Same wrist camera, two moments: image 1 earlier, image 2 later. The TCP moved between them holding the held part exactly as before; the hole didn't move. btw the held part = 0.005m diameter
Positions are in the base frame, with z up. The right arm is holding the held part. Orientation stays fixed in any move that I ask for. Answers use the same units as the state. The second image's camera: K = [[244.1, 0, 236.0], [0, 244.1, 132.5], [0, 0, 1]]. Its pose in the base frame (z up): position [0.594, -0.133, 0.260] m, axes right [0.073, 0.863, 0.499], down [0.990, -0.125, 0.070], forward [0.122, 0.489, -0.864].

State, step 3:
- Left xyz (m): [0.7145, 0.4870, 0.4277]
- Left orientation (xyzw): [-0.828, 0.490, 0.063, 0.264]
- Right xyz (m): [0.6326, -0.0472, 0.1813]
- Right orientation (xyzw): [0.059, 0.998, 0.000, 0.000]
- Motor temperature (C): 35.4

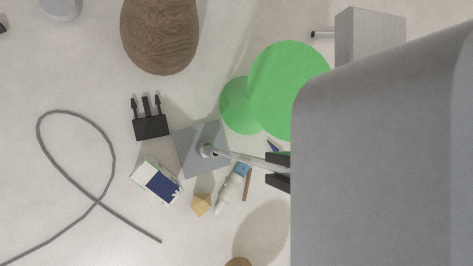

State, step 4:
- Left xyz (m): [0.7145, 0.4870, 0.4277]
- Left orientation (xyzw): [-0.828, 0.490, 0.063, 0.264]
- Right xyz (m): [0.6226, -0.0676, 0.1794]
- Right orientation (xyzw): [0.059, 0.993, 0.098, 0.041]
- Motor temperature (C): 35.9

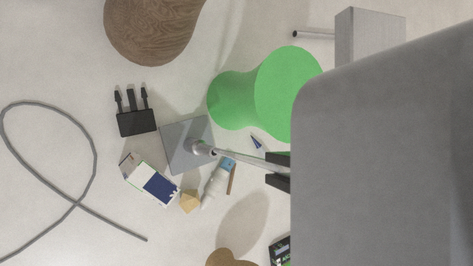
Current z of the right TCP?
0.1794 m
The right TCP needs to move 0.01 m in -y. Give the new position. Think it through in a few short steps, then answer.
Now at [0.6226, -0.0676, 0.1794]
Move by [0.0000, -0.0100, 0.0000]
x: 0.6226 + 0.0000 = 0.6226
y: -0.0676 - 0.0100 = -0.0776
z: 0.1794 + 0.0000 = 0.1794
Answer: [0.6226, -0.0776, 0.1794]
